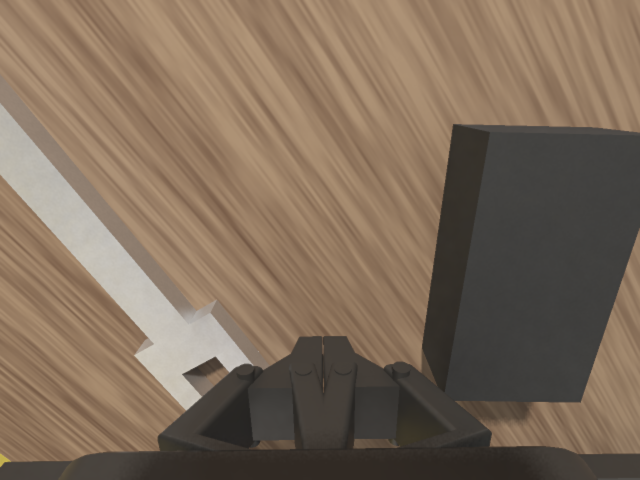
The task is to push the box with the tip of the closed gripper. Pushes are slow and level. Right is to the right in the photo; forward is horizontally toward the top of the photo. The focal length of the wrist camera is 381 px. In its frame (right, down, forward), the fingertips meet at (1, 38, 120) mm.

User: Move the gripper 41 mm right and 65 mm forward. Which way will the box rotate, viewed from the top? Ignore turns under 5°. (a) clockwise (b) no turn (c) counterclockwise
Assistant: a

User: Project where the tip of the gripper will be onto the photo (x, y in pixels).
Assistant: (486, 149)

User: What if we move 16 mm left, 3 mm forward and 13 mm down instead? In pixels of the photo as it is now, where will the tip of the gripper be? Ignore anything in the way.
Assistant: (275, 329)

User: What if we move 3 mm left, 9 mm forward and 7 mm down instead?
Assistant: (312, 323)
